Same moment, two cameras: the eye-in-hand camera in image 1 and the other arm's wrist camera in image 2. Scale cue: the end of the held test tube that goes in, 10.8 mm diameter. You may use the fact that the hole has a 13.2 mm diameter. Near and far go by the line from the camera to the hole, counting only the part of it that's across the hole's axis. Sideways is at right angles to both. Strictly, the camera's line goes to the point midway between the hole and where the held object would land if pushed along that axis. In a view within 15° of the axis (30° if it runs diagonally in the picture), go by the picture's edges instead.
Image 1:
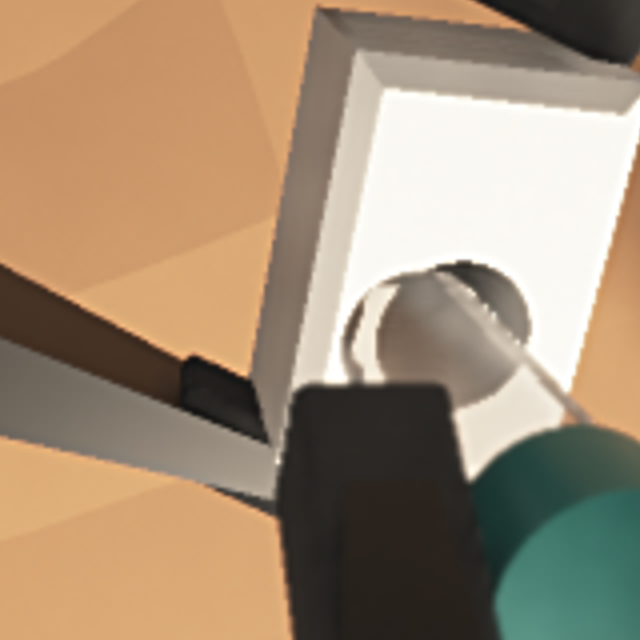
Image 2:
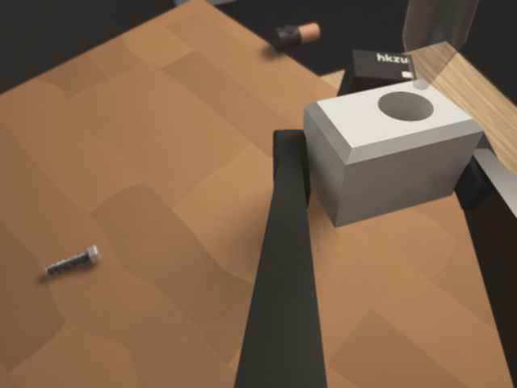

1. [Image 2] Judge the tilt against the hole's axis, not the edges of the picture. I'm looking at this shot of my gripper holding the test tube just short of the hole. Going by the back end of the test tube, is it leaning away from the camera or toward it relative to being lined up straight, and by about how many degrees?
Away from the camera, 2.3°
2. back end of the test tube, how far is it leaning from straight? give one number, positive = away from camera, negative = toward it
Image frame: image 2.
+2.3°
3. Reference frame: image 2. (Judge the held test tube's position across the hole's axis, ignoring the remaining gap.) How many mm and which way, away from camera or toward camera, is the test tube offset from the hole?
11 mm toward the camera.
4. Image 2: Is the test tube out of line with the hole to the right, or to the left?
right
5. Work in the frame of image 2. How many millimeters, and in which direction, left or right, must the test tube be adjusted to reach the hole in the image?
2 mm, left
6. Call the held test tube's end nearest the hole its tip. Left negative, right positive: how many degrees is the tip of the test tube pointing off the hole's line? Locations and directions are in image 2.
2.4°
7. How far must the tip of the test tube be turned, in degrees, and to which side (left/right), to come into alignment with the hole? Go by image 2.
2.4 degrees, left
